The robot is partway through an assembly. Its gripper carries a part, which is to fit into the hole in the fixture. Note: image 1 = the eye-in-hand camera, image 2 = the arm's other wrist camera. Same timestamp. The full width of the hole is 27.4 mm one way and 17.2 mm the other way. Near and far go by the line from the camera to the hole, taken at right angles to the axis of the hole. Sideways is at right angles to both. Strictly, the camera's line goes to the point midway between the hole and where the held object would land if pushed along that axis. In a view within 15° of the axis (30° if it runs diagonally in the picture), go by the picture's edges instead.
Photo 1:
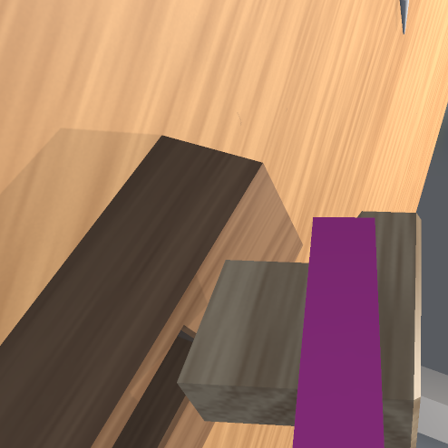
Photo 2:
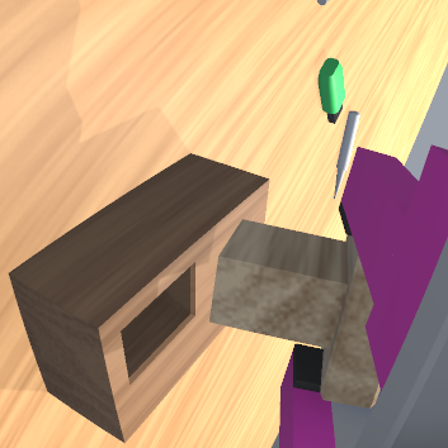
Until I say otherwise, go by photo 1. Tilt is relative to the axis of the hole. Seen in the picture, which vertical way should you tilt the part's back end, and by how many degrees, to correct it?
Down, 17°

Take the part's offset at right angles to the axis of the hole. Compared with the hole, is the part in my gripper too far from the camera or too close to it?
It's too close to the camera.

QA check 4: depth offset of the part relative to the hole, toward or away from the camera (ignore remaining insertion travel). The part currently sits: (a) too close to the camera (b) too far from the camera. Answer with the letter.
a

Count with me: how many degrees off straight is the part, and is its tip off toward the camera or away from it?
3 degrees, toward the camera.

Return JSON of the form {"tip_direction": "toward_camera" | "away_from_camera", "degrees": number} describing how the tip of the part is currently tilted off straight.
{"tip_direction": "toward_camera", "degrees": 3}

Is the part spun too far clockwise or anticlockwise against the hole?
clockwise

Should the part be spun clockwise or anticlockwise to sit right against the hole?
anticlockwise

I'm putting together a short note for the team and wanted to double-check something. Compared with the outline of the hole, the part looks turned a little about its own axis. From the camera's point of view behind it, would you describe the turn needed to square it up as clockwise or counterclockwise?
Counterclockwise

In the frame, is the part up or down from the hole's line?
It's up from the line in the frame.

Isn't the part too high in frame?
Yes

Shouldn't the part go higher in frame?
No
